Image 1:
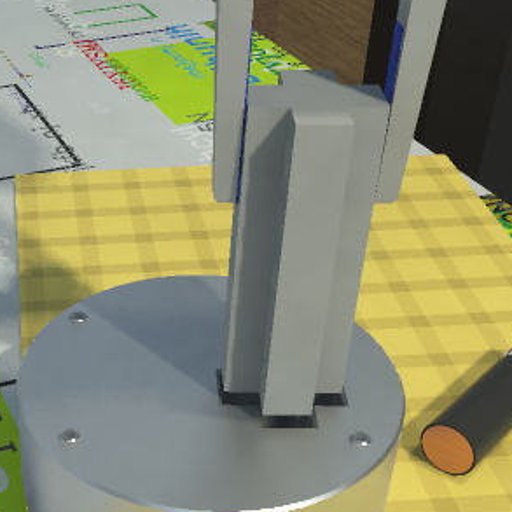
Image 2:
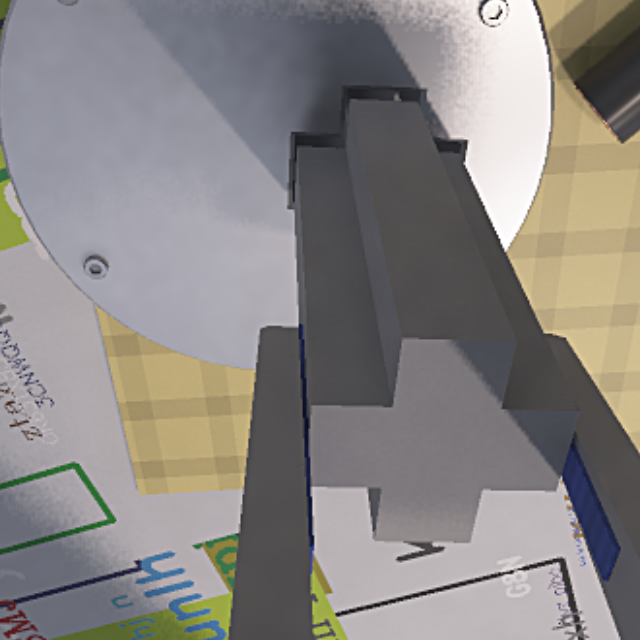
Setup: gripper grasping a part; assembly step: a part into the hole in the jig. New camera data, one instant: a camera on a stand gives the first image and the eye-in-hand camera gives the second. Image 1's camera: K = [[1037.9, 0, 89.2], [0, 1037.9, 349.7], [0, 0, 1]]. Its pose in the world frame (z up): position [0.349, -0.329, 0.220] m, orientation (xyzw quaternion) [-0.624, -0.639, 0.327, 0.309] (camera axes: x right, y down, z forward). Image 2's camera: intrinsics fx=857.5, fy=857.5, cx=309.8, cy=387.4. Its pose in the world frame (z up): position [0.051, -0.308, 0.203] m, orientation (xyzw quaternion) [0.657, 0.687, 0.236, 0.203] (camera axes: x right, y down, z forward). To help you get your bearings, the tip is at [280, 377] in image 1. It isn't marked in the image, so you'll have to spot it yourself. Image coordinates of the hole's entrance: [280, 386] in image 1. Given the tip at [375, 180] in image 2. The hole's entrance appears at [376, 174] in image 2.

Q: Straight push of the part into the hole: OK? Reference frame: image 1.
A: Yes. It's lined up and straight, so slide it straight in.
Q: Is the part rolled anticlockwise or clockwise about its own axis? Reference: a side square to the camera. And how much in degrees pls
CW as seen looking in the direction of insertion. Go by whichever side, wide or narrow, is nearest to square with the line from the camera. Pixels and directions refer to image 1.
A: Anticlockwise, 11 degrees
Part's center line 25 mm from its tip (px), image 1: [289, 303]
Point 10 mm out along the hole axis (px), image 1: [284, 358]
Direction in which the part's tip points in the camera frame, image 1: [0.01, 0.80, 0.60]
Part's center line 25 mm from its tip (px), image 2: [388, 236]
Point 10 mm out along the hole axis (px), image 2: [380, 195]
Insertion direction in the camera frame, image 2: [-0.03, -0.59, 0.81]
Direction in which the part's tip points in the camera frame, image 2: [-0.03, -0.59, 0.81]
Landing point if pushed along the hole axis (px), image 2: [374, 174]
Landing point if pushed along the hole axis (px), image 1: [279, 386]
